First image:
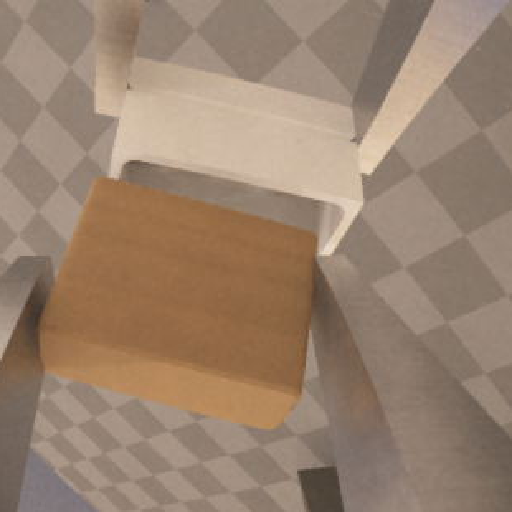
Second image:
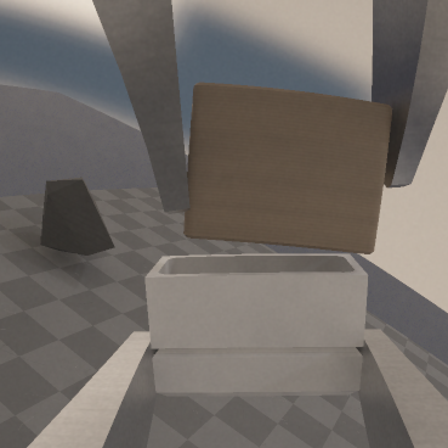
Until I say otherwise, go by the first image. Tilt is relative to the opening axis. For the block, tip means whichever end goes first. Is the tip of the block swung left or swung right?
It's swung right.

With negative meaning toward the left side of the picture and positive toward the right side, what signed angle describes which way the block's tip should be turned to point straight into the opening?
-6.0°

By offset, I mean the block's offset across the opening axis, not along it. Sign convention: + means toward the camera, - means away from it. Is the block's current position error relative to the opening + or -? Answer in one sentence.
The error is +.

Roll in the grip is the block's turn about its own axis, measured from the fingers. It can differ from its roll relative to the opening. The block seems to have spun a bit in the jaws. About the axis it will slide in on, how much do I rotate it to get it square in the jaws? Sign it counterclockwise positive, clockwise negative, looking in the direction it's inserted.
9.6°

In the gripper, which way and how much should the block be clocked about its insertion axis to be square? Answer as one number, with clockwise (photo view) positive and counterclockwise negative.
-9.6°

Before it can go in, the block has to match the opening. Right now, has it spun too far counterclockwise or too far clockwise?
counterclockwise

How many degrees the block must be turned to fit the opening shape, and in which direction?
2.6° clockwise

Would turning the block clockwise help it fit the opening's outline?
Yes.

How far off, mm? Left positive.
4 mm

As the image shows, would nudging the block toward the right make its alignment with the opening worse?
No
